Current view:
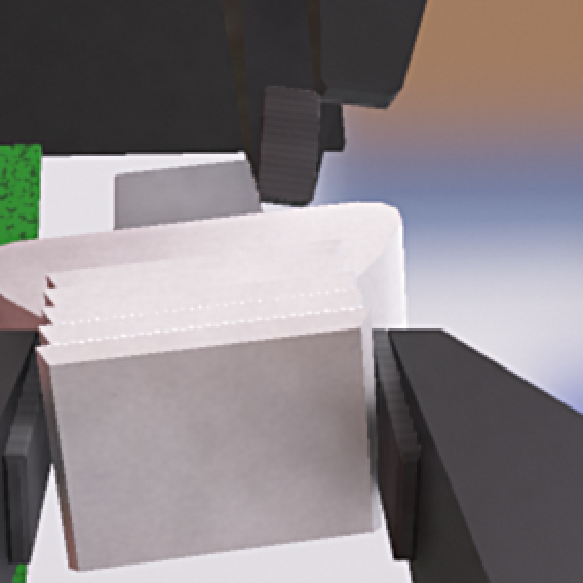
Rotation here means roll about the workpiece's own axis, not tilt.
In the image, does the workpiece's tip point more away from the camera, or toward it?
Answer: Away

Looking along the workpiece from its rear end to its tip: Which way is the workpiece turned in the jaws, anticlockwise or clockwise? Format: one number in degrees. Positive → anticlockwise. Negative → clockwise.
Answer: 5

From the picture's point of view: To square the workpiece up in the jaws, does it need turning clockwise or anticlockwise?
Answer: Clockwise
